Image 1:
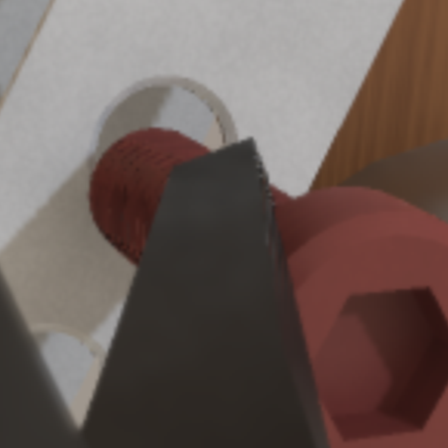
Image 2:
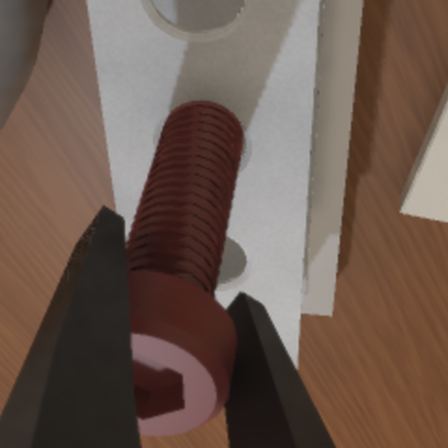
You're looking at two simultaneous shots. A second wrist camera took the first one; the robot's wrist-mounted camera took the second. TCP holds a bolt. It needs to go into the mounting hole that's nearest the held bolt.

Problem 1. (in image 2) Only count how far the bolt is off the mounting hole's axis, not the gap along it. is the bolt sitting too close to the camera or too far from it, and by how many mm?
too close to the camera, 4.6 mm
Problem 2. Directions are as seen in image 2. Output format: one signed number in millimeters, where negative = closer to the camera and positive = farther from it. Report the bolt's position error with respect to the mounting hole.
-4.6
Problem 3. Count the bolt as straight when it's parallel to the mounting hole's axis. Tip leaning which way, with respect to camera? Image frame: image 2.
Away from the camera.
